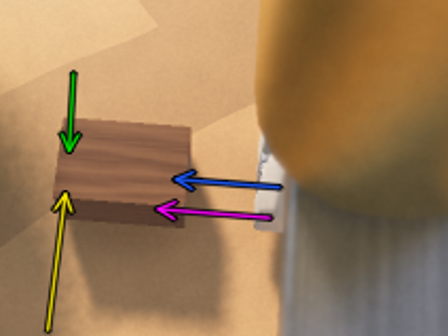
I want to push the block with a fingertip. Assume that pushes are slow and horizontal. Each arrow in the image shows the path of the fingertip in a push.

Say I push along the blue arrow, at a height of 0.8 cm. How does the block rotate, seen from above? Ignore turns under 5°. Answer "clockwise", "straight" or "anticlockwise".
straight
